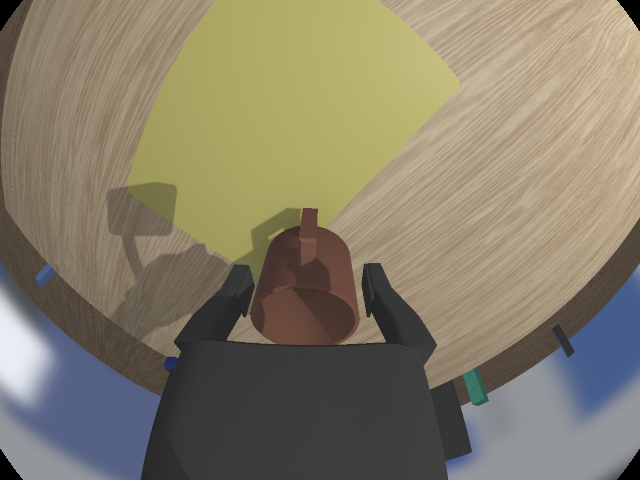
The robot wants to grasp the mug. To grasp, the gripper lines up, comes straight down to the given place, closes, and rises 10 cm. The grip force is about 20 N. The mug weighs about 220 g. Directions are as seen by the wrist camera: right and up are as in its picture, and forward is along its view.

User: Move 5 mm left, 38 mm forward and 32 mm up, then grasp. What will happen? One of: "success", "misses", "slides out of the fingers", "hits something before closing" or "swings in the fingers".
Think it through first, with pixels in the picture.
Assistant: Open fingertips: (260, 224) and (346, 222)
Their height above the table: 43 mm
Way in: clear.
The fingers overlap it by 23 mm from their tips.
Width at the pads: 11 mm
Once gripped, the pads press on it head-on.
Weight: about 220 g
Center of mass: (307, 278), 61 mm horizontally from the middle of where it's gripped
The pads can hold that.
Answer: success
